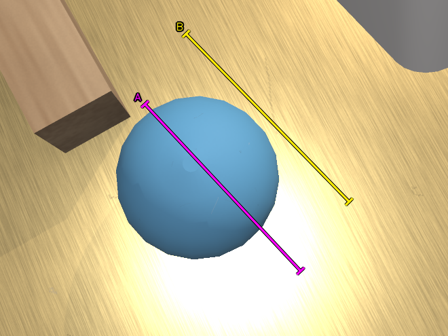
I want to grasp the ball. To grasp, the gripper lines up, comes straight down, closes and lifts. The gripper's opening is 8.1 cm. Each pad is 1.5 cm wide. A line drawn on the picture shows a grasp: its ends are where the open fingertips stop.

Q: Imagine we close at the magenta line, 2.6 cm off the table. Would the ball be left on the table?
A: No
